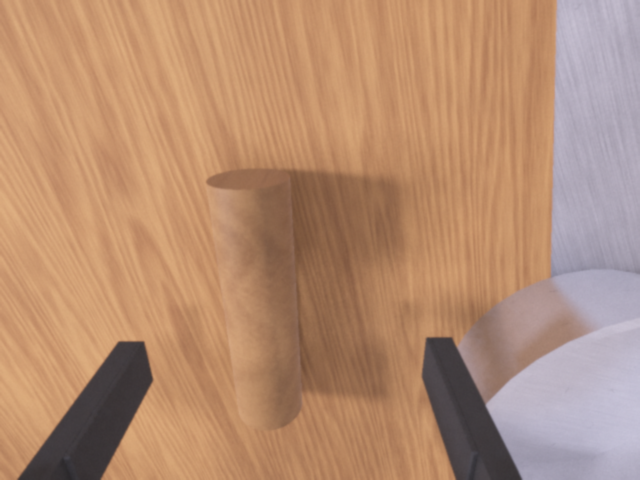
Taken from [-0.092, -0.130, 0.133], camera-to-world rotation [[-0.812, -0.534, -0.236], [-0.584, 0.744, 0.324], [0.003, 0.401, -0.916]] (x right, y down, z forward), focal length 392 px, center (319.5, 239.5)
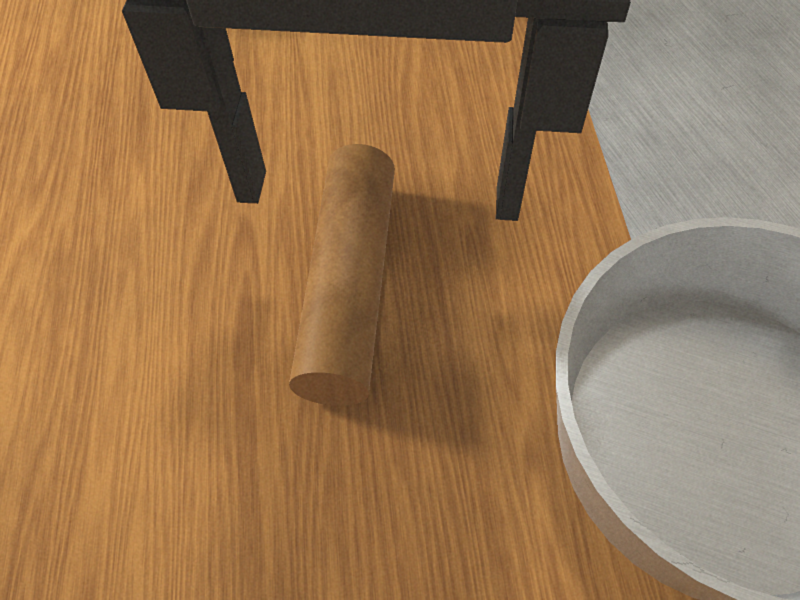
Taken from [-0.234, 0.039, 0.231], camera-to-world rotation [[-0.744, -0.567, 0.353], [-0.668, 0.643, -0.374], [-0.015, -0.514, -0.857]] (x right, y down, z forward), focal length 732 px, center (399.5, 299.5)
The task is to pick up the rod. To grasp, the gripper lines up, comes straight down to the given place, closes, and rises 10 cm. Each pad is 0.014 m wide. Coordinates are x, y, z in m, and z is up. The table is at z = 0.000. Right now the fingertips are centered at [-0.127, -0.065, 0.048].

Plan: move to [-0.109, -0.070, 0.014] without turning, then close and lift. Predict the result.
It's held firmly, and lifts cleanly.
